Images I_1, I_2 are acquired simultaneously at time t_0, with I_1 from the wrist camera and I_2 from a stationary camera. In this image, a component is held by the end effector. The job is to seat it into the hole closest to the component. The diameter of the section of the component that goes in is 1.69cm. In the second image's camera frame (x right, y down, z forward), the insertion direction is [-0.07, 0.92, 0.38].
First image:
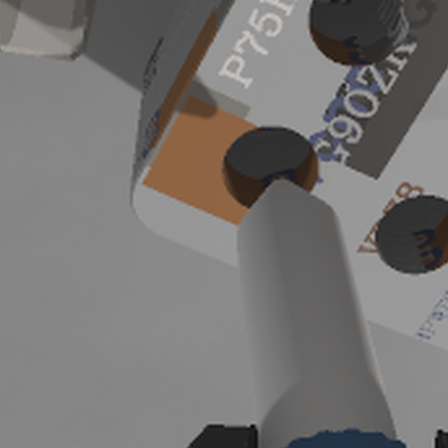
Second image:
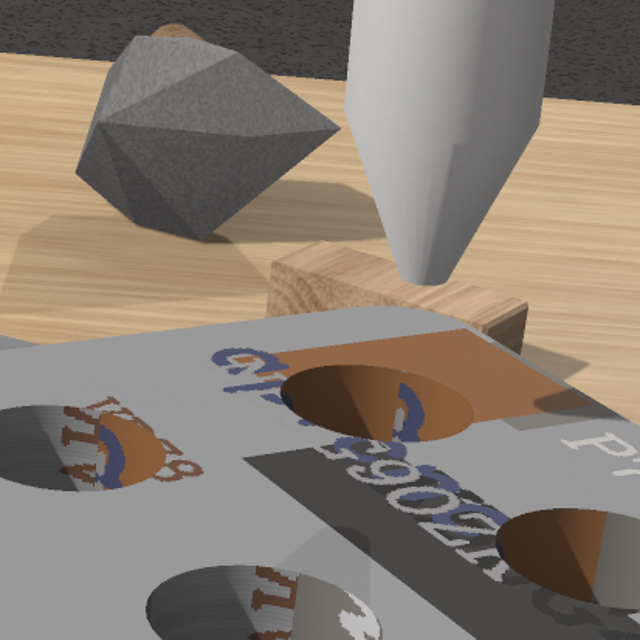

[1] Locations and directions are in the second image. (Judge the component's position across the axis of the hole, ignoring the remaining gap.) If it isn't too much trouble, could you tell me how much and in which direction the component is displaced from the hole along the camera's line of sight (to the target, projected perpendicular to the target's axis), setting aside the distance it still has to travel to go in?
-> 2.2 mm toward the camera
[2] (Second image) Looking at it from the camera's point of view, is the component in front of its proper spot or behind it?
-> front
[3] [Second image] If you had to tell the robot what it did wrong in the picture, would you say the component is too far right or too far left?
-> I'd say it's too far right.
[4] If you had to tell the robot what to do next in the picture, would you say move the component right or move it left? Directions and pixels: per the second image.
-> I'd say move it left.
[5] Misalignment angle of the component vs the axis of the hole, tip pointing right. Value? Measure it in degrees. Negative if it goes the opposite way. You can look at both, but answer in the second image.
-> 2
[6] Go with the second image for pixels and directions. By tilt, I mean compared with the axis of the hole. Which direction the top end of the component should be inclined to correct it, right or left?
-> It should be inclined to the right.
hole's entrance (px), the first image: (270, 170)
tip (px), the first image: (281, 189)
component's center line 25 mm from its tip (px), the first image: (295, 272)
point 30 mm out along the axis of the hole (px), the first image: (282, 257)
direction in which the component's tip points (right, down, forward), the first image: [-0.11, -0.39, 0.91]
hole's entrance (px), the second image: (376, 402)
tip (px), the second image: (423, 277)
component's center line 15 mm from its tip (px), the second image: (440, 116)
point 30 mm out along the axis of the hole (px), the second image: (420, 90)
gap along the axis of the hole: 13.5 mm
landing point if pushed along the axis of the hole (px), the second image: (403, 414)
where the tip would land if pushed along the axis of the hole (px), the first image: (275, 154)
